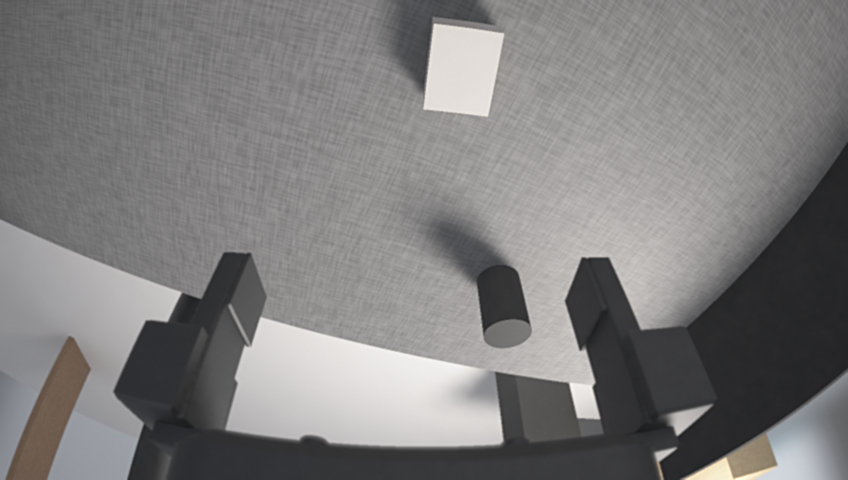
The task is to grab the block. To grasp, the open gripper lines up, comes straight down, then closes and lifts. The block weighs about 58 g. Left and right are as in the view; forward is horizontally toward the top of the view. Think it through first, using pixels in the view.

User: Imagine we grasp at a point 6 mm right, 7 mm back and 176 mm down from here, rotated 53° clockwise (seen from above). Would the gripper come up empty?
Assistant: Open fingertips: (383, 37) and (467, 146)
Their height above the table: 11 mm
Way in: clear.
The fingers overlap it by 16 mm from their tips.
They meet a corner or a slope.
That's too steep for friction to hold.
Answer: Yes
